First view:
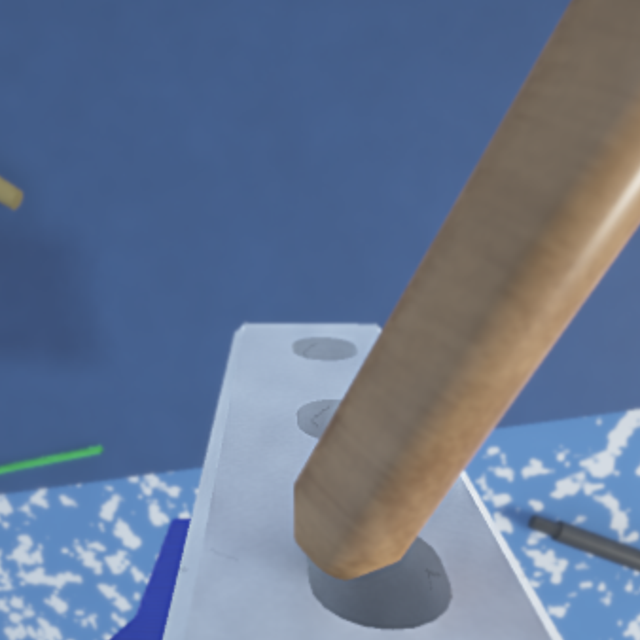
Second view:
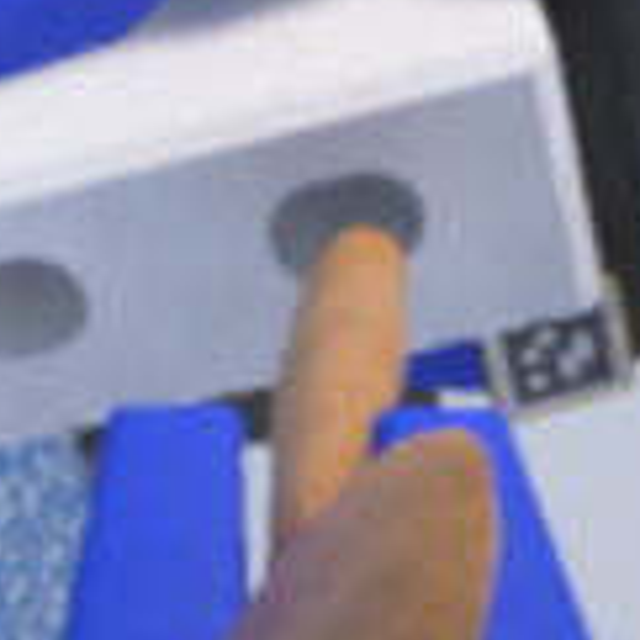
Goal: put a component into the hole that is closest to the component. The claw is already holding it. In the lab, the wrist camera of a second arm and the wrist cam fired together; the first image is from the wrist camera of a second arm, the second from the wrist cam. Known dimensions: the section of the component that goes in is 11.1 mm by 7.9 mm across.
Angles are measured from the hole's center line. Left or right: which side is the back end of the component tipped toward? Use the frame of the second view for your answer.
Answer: Left
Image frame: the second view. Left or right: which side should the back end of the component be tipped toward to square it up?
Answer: Right
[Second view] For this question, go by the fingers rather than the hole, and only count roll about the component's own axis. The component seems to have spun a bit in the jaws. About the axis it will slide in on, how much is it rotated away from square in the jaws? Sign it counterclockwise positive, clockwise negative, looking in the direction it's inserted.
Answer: -33°
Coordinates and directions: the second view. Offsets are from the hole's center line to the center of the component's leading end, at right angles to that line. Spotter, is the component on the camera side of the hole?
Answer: No
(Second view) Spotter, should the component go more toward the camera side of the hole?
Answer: Yes
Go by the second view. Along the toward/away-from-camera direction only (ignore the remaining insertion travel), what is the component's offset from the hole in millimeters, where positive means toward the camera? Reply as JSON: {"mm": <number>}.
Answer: {"mm": -5}
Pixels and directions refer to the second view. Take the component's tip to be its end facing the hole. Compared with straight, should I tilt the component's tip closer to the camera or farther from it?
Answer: Closer to the camera.
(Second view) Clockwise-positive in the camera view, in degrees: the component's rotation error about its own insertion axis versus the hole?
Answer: -42°
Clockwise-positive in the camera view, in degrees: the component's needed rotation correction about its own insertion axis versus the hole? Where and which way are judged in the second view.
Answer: 42°
